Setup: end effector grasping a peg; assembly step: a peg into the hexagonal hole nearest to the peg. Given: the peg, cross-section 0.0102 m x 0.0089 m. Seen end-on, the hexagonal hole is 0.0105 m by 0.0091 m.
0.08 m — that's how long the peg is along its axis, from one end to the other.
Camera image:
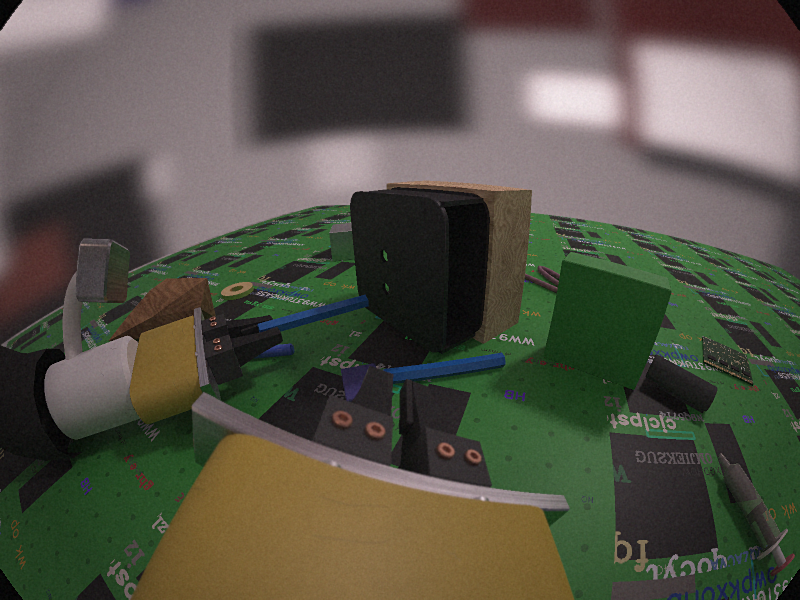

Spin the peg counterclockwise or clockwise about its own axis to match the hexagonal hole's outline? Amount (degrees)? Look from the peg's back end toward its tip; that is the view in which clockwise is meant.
Hard to tell from this view: somewhere between 5° clockwise and 29° counterclockwise. A closer look or another angle would help.
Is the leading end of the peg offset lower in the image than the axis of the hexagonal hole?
yes
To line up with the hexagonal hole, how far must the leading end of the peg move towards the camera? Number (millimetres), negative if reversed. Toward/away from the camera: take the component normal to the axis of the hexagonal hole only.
-1.9
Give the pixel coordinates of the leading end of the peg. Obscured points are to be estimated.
[365, 300]
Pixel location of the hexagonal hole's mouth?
[385, 289]
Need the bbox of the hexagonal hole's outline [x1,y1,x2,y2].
[382, 282, 389, 295]
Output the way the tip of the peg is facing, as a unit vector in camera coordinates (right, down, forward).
[0.82, -0.24, 0.52]
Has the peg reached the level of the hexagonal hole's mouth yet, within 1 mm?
no
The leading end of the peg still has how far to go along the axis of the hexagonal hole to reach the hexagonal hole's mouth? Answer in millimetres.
20.6 mm
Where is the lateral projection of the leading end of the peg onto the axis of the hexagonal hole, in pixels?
[362, 296]
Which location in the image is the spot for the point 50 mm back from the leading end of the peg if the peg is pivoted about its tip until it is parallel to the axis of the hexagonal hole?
[302, 322]
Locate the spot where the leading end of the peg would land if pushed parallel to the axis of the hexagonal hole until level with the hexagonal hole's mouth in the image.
[388, 293]
